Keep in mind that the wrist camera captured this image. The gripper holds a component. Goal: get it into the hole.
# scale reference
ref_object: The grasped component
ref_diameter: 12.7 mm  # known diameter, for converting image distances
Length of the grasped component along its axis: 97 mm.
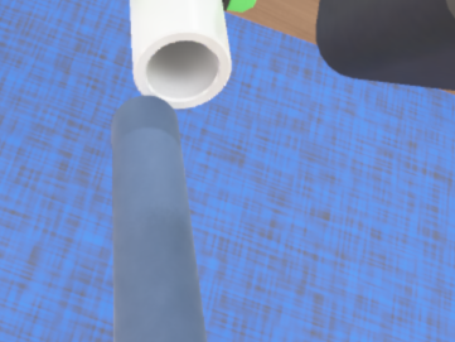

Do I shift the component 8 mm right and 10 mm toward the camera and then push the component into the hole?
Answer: Not yet. Tilt the component's back end 14 degrees away from the camera, pivoting on its tip. Then make that move, and guide it straight in.
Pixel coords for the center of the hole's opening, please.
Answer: (182, 71)
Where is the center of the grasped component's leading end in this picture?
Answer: (144, 125)
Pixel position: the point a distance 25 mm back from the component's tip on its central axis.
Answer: (149, 193)
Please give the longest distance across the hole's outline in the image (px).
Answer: 72 px
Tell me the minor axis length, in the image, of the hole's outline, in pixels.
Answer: 57 px
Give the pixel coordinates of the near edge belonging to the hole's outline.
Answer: (180, 42)
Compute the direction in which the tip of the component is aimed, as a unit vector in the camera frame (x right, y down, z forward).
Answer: [0.06, -0.62, 0.79]
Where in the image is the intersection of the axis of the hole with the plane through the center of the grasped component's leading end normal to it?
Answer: (182, 77)
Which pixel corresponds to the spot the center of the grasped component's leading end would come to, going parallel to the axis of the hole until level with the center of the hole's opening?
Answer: (144, 120)
